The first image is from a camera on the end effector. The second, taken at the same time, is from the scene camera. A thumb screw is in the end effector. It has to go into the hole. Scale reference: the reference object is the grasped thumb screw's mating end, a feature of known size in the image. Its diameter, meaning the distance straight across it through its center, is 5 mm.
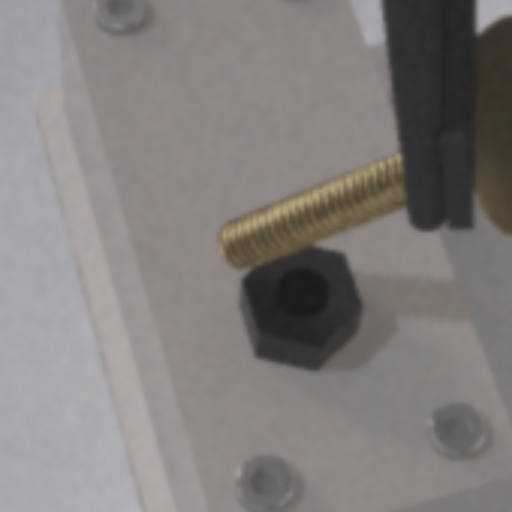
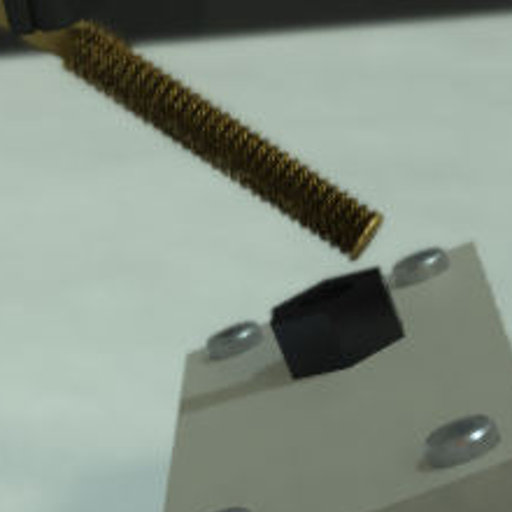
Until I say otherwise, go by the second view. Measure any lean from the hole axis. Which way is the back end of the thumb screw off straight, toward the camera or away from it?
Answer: Away from the camera, by 22°.
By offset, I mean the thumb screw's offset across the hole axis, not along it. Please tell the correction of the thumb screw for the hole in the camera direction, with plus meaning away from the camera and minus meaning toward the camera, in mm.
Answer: +4.7 mm
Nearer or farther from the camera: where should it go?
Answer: farther
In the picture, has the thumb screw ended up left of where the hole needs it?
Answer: No
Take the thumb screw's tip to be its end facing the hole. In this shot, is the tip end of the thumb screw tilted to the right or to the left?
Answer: It's tilted to the right.
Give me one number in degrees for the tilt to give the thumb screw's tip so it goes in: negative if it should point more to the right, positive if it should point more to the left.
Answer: +34°
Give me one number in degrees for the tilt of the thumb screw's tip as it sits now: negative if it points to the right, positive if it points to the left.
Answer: -34°
